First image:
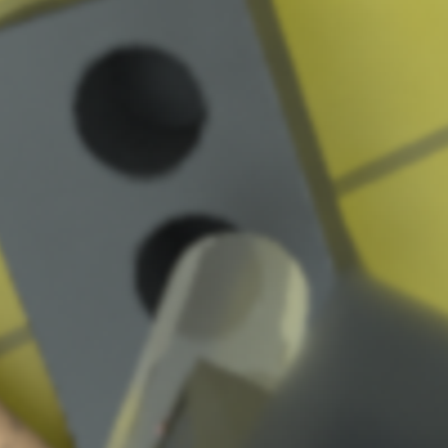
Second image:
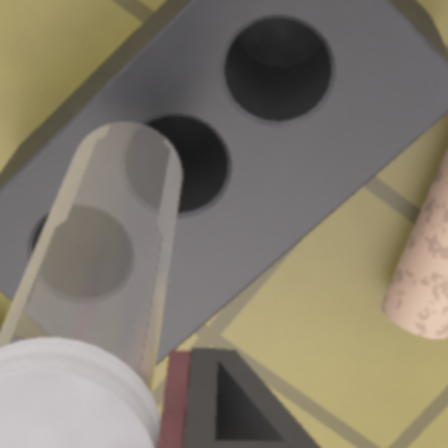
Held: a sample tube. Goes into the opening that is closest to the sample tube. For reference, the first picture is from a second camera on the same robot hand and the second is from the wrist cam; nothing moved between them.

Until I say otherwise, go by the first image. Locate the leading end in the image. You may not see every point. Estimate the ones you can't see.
[239, 294]

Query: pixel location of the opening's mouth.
[197, 278]

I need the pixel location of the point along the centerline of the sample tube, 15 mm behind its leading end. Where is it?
[226, 347]

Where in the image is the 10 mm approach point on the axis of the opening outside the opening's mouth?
[188, 304]

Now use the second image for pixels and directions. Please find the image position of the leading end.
[127, 172]

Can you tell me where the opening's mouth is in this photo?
[175, 166]

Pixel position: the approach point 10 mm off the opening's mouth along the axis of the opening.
[168, 190]

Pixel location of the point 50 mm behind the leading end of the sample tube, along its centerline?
[78, 348]

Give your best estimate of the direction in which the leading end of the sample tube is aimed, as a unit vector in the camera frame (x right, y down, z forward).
[0.02, -0.31, 0.95]

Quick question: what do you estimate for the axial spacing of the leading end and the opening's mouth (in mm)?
15 mm

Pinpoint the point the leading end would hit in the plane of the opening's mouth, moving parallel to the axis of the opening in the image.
[141, 138]

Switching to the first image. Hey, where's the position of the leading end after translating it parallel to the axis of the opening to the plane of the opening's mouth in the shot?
[248, 257]

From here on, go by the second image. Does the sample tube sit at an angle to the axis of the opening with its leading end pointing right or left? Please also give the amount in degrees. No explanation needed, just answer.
Left, 2.5°

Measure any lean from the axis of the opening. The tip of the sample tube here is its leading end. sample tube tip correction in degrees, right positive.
2.5

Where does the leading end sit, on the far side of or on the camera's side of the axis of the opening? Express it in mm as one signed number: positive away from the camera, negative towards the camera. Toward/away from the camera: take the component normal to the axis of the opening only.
-2

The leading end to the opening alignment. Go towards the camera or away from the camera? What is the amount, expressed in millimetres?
Away, 2 mm

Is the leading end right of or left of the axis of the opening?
Left

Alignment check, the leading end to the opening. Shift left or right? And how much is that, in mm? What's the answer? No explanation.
Right, 6 mm

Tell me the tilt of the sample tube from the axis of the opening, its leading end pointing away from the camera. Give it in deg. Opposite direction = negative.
1.3

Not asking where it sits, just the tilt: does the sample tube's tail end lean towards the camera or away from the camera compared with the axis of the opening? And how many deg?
Towards, 1.3°

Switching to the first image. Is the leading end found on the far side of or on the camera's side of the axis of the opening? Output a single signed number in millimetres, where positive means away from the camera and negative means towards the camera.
-4

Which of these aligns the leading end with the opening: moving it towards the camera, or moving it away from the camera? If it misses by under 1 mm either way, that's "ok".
Away

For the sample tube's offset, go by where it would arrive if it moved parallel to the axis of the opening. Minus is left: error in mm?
5 mm

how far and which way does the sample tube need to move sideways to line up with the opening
5 mm left

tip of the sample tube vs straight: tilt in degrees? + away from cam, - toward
-2.9°
